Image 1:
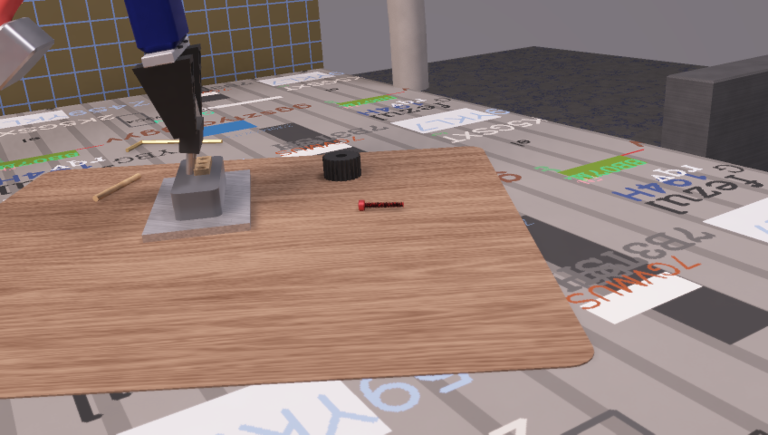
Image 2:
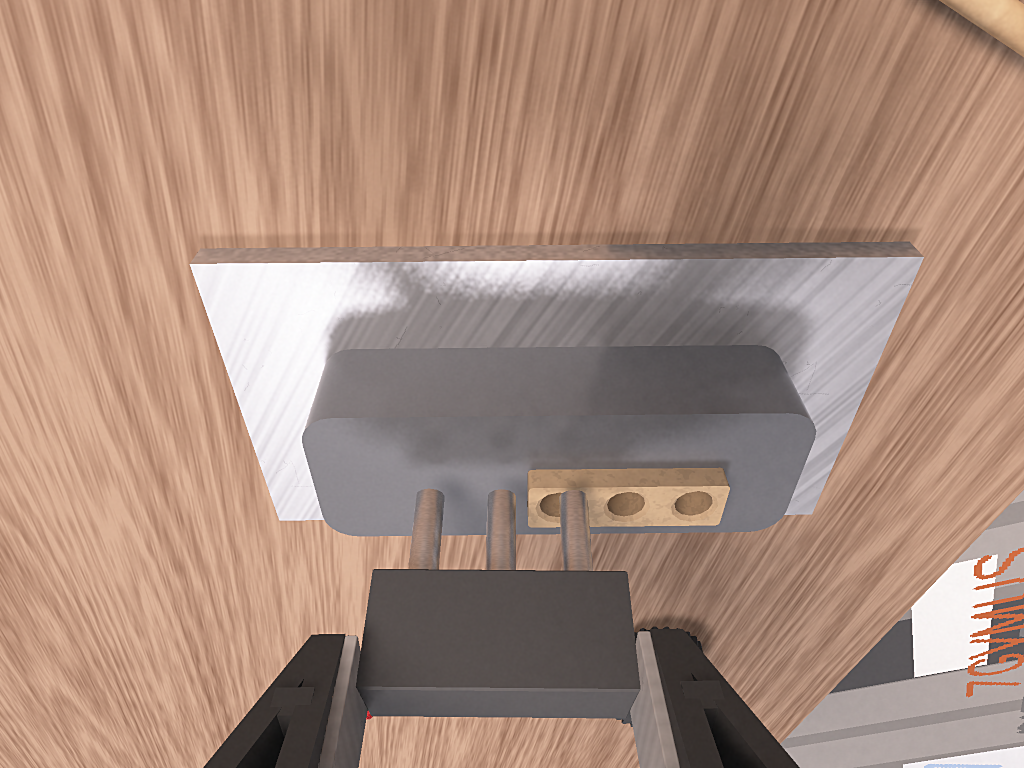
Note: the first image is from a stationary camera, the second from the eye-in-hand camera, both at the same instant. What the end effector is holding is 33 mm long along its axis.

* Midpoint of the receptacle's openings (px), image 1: [202, 162]
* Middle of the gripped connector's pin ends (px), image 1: [191, 168]
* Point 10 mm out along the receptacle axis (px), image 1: [200, 149]
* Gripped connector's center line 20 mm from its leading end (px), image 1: [191, 140]
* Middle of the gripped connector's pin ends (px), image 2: [501, 496]
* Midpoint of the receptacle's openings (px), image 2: [626, 507]
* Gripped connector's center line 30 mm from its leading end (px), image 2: [498, 683]
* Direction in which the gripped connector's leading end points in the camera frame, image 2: [0.01, -0.76, 0.65]
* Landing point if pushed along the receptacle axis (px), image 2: [501, 485]
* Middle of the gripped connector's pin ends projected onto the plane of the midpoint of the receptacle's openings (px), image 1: [191, 172]

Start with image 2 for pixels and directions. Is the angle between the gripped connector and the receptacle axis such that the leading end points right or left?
Right

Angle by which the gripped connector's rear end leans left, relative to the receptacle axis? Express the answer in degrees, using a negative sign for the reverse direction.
+2

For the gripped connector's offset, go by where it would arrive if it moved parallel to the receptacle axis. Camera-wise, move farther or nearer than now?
Farther

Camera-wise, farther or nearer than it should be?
Nearer

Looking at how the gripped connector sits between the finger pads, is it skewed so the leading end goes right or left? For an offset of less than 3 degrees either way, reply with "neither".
neither

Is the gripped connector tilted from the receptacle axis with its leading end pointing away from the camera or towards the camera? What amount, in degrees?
Towards, 9 degrees

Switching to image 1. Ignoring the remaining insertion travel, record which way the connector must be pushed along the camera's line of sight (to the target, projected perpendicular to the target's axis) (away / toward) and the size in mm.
Away, 21.2 mm
